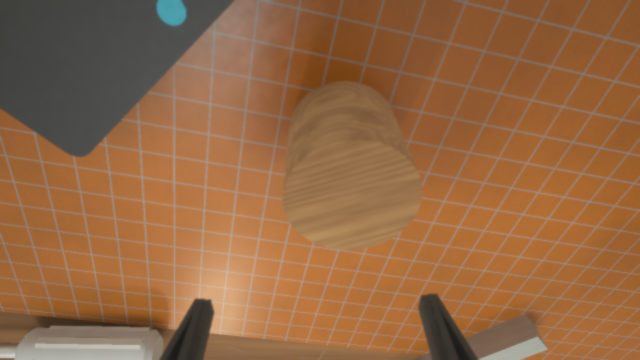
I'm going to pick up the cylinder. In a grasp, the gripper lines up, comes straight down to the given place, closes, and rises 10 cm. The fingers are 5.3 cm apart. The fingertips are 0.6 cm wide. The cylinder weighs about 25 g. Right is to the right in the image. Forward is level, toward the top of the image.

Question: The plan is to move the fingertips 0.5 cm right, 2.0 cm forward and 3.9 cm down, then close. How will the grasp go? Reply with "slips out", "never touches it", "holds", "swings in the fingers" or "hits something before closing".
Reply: holds
